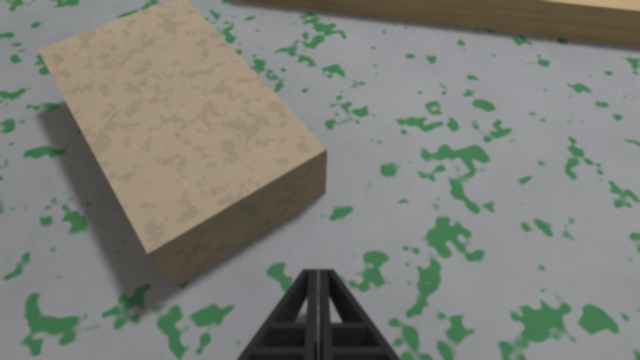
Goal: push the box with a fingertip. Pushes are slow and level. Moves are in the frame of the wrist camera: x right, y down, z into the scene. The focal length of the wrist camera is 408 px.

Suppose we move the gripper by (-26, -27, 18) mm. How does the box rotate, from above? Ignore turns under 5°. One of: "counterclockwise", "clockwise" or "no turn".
no turn
